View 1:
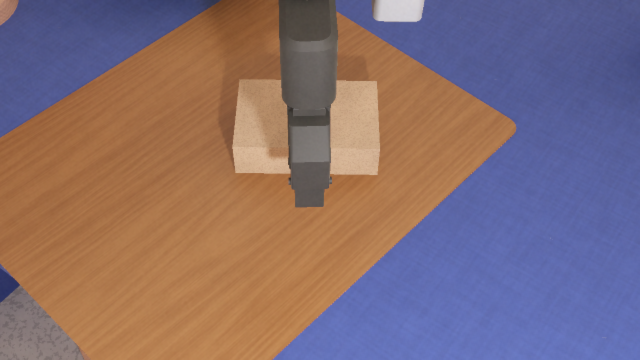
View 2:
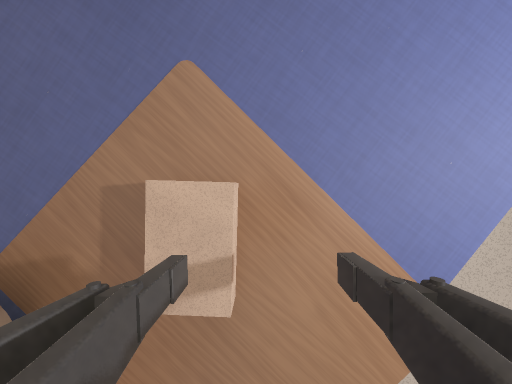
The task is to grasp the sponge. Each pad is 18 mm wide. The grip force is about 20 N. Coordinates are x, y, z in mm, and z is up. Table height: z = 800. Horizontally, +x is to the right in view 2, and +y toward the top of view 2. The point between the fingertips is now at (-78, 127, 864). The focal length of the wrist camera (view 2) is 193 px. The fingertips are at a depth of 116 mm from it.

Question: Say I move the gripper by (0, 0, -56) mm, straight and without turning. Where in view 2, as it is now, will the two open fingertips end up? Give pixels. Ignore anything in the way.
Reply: (211, 242) and (311, 241)

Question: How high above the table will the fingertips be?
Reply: 8 mm

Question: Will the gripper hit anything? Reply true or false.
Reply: true
